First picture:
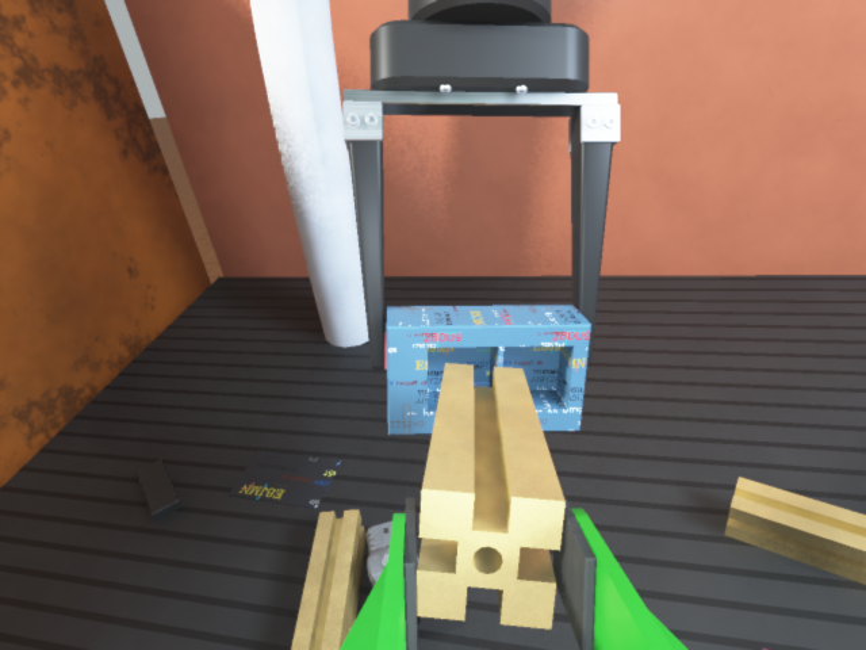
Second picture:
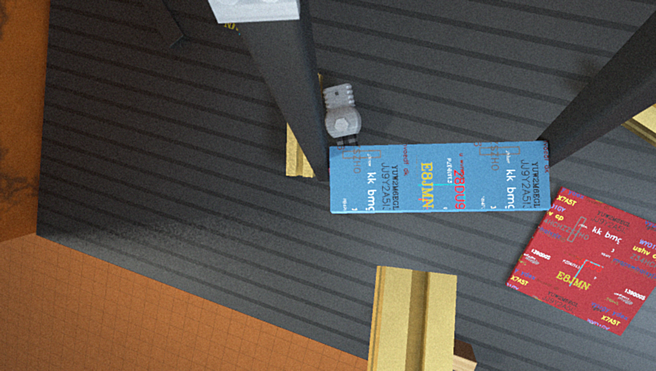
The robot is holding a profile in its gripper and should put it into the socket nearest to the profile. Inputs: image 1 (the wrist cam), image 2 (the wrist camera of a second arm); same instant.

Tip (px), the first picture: x=480, y=402
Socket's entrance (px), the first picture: x=462, y=379
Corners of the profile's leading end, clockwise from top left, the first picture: x=445, y=362, x=522, y=368, x=515, y=441, x=440, y=435
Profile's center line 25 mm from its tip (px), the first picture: x=481, y=424
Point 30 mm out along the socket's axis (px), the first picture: x=470, y=412
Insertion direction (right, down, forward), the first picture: [-0.06, -0.34, 0.94]
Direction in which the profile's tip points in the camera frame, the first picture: [0.07, -0.18, 0.98]
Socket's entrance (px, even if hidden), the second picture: x=401, y=211
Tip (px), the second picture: x=413, y=270
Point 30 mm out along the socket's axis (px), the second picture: x=403, y=274
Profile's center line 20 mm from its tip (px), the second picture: x=409, y=314
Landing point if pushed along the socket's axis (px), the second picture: x=411, y=211
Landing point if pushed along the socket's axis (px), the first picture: x=472, y=373

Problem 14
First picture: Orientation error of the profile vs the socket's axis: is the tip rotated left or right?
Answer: Right

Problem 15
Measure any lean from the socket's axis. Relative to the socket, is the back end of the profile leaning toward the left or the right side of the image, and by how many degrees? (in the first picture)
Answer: Toward the left side, 4.6 degrees

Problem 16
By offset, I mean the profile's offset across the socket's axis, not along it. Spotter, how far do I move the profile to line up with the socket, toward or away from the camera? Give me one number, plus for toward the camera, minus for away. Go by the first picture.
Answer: -1 mm

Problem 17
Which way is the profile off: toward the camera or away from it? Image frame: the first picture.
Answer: Toward the camera, 1 mm.

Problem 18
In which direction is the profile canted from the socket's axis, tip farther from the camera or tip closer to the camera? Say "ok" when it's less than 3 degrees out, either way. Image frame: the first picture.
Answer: Farther

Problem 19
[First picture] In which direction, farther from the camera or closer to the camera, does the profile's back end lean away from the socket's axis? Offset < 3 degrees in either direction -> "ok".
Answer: Closer

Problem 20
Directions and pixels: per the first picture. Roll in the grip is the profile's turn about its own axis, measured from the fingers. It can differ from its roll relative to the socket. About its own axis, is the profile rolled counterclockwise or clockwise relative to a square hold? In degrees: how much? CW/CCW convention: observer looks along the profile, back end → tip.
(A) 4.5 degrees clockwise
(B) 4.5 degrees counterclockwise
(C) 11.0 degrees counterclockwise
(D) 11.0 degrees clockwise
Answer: A

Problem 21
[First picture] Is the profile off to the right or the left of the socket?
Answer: It's off to the right.

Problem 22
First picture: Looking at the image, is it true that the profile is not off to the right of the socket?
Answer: No

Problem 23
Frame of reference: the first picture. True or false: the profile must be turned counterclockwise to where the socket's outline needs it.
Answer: True

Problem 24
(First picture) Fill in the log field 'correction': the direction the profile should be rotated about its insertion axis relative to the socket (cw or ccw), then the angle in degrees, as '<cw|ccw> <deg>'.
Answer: ccw 2.7
